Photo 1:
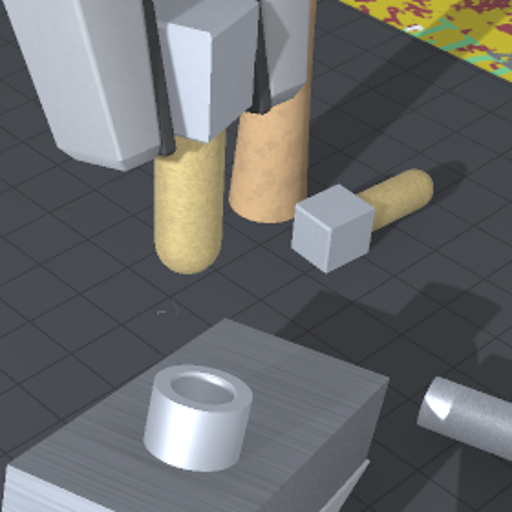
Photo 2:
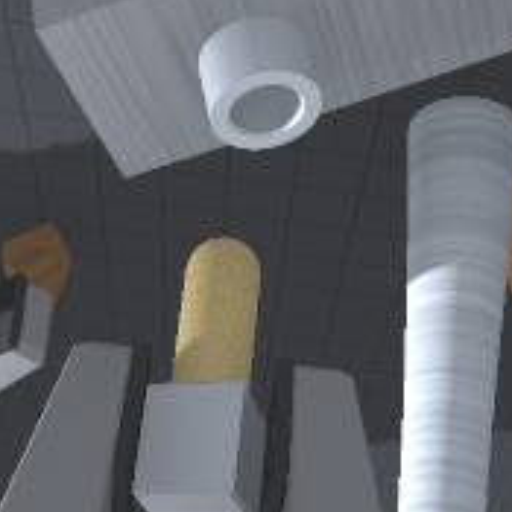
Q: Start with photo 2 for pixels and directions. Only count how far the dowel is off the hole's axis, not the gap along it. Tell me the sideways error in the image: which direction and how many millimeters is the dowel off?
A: Left, 8.4 mm
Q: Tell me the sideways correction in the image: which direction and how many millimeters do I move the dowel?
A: Right, 8.4 mm
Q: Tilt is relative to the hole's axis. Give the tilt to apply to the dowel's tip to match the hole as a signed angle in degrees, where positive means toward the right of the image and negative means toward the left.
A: -15°
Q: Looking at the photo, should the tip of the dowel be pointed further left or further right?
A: It should be pointed further left.
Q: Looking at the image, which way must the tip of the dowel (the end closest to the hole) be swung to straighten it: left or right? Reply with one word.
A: left
